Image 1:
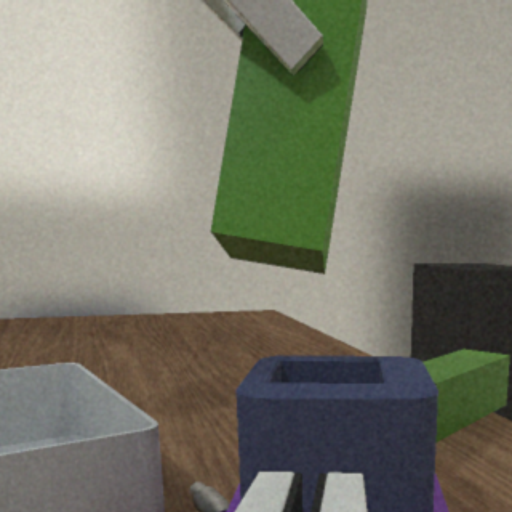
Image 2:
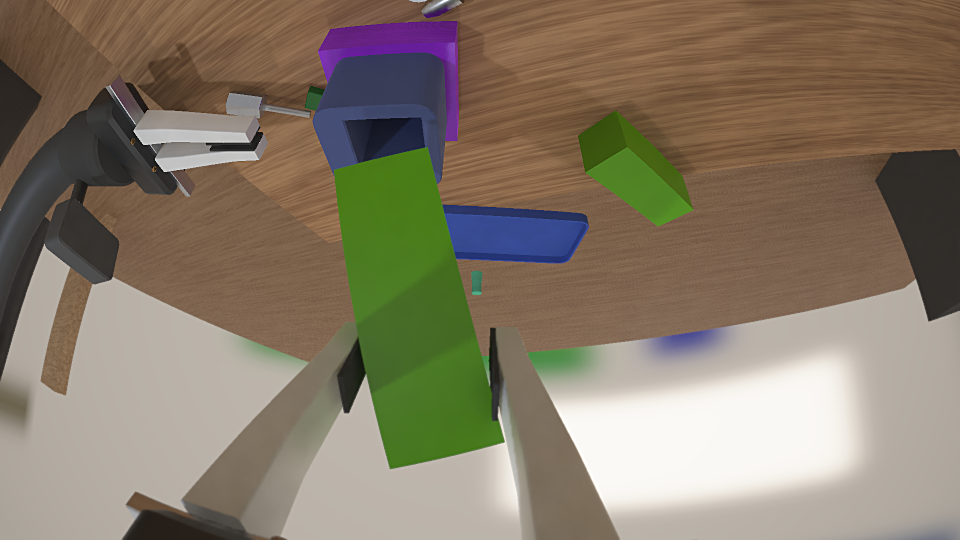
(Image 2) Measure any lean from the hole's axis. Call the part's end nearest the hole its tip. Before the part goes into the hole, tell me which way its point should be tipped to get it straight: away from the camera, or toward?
Away
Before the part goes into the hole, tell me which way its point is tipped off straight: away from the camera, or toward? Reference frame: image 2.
Toward
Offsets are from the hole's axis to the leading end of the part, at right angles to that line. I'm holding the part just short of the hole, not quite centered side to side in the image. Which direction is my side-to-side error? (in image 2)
Rightward.
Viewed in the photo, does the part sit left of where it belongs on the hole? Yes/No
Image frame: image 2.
No
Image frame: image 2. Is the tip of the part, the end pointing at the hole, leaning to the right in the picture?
No
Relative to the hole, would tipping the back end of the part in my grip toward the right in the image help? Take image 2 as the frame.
No
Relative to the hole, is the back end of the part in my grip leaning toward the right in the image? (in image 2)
Yes
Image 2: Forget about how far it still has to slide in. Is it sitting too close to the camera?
Yes
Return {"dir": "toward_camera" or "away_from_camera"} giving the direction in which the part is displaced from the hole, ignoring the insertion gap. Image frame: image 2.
{"dir": "toward_camera"}
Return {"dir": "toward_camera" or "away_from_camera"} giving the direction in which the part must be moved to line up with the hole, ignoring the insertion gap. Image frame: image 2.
{"dir": "away_from_camera"}
